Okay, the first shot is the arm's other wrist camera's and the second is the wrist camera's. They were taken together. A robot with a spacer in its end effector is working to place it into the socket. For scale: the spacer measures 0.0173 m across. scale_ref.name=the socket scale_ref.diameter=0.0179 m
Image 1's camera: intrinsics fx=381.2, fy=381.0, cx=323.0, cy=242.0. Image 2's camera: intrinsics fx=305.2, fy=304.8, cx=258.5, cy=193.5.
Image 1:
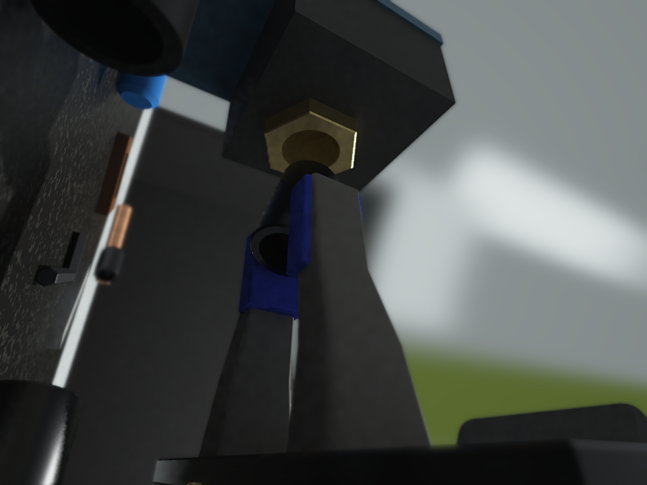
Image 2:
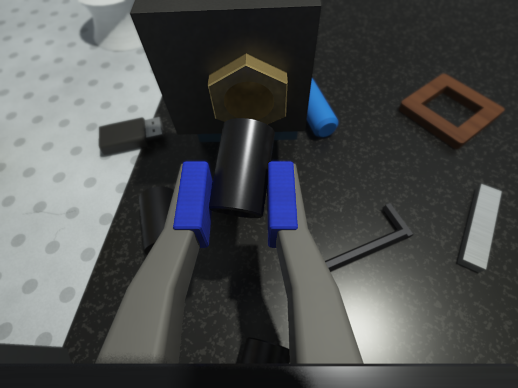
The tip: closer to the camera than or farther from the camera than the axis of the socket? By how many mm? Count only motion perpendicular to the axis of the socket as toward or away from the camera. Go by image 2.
closer, 0.1 mm
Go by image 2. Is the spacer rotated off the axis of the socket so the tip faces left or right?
right
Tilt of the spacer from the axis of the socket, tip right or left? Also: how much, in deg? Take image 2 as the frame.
right, 7°
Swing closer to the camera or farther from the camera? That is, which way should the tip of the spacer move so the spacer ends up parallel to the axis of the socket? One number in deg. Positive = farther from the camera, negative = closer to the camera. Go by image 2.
20
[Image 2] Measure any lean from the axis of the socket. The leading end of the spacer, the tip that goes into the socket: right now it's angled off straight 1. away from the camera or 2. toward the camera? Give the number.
2
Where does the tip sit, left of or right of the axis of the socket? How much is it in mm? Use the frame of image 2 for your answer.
right, 0.2 mm
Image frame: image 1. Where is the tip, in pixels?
x=310, y=186
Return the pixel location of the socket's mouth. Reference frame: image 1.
x=310, y=151
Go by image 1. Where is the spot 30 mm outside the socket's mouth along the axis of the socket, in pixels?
x=310, y=236
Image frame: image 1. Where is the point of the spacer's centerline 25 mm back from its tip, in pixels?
x=288, y=244
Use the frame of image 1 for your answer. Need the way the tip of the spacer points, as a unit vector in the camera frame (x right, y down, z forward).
[0.19, -0.66, 0.72]
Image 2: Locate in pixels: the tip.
x=249, y=130
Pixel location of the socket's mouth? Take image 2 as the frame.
x=249, y=102
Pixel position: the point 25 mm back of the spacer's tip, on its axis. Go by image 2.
x=237, y=203
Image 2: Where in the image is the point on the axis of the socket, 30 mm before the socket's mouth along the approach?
x=247, y=171
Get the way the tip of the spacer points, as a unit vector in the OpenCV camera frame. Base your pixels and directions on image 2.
[0.14, -0.97, 0.20]
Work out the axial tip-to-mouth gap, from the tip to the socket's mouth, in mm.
13.2 mm
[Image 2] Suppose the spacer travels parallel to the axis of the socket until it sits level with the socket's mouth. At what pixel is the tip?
x=249, y=102
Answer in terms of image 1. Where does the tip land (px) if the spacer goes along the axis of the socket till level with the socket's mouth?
x=310, y=152
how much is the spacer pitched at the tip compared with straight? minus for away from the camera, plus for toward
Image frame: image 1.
-17°
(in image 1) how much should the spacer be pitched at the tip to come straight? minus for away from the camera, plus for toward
+17°
